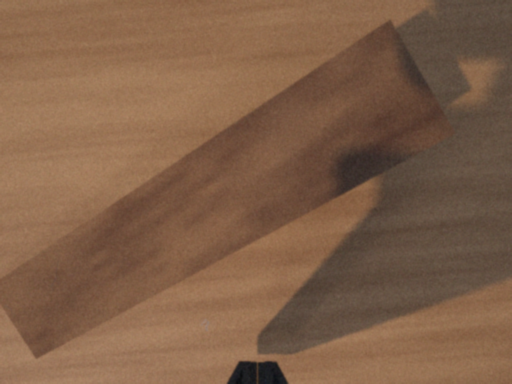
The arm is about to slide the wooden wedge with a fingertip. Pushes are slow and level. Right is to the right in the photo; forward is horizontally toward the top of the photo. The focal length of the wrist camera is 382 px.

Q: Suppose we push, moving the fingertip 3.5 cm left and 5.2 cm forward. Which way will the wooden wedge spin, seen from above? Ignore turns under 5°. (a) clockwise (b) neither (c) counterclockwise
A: a
